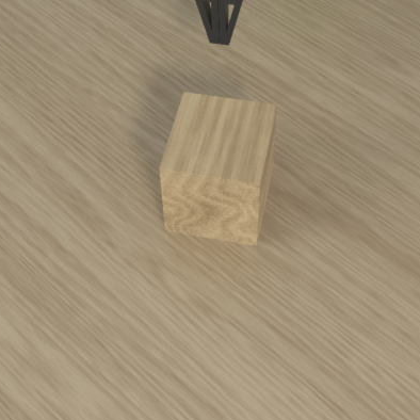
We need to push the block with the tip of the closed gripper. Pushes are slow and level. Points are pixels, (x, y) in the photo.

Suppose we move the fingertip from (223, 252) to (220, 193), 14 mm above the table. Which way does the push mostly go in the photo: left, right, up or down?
up

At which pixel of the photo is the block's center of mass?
(220, 168)

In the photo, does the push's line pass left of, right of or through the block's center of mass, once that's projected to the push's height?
Through it

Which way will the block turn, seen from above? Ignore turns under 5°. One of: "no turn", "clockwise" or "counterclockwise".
no turn
